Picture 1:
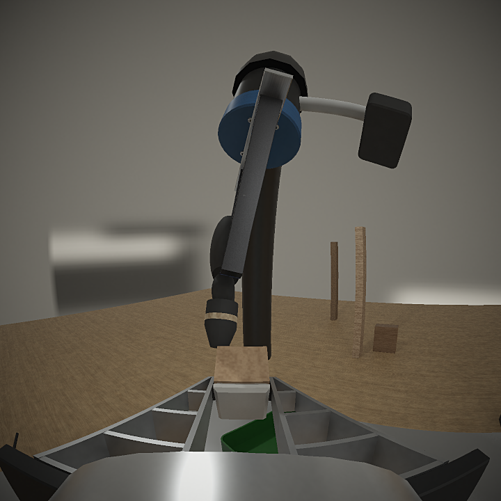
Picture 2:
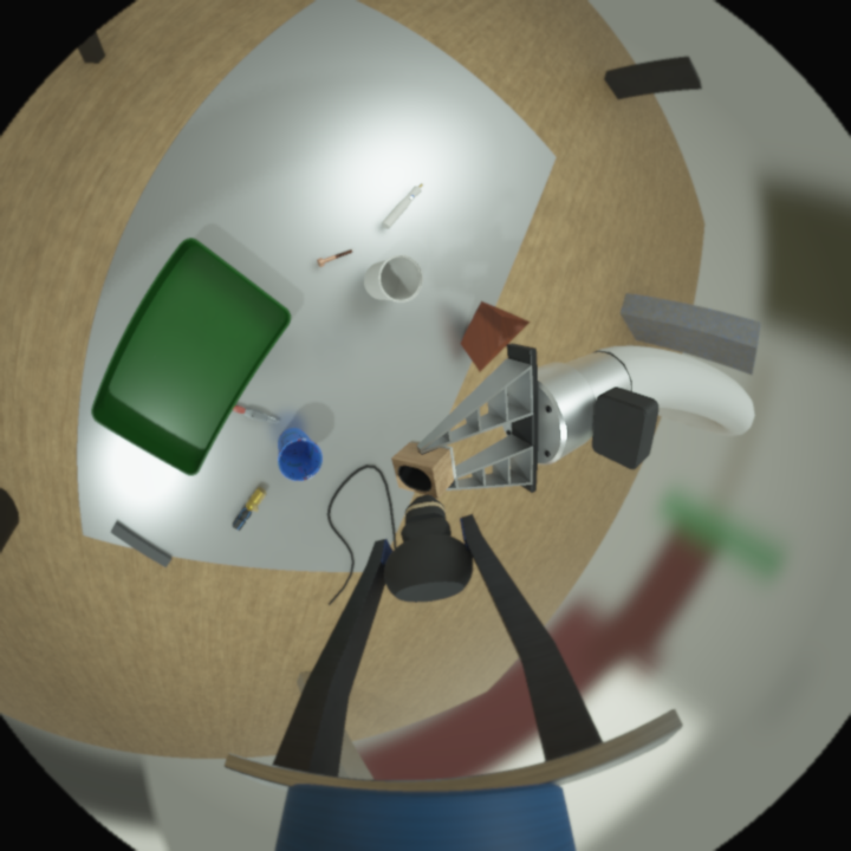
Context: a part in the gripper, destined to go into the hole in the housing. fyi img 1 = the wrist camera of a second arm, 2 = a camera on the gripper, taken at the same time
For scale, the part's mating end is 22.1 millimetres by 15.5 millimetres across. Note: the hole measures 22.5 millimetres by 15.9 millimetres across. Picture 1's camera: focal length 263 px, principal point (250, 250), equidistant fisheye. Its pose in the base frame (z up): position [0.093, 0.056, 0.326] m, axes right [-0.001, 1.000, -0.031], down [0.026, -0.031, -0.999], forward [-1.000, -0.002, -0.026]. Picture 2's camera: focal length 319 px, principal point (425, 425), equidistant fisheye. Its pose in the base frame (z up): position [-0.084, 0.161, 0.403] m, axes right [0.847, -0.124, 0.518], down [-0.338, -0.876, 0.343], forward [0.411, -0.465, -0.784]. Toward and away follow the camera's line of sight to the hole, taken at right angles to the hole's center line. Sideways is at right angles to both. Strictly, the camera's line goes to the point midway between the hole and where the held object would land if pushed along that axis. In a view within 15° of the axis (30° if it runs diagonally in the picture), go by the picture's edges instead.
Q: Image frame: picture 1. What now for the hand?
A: Swing the part's tail end 34.8 degrees away from the camera, pivoting on its tip. Roll it 3.1 degrees clockwise, as seen from its tail end. Move the part 11.6 mm right and 6.9 mm away from the camera. Then slide it straight in.
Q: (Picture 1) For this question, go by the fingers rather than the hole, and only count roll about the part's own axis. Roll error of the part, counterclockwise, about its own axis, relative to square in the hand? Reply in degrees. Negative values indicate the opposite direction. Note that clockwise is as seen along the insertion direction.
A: -8.0
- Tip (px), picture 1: (219, 347)
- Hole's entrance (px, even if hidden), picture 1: (242, 364)
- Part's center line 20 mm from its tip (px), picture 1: (222, 307)
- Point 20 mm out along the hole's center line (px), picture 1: (242, 335)
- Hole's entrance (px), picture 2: (414, 478)
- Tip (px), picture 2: (424, 501)
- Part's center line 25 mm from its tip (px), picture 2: (425, 530)
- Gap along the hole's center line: 4.5 mm
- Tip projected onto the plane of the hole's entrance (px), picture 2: (428, 496)
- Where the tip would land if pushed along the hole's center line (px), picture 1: (218, 354)
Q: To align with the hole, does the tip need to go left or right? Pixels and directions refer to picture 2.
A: Left
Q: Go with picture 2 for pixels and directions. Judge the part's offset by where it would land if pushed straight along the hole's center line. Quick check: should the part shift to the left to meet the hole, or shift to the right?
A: It should shift to the left.
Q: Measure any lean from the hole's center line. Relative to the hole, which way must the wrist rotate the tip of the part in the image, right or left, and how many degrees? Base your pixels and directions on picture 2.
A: Right, 23.4 degrees
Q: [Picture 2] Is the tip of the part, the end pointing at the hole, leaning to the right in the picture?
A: No
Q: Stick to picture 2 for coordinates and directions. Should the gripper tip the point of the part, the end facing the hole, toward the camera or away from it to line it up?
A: Toward the camera
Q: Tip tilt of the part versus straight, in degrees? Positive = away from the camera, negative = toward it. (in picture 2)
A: +26.6°
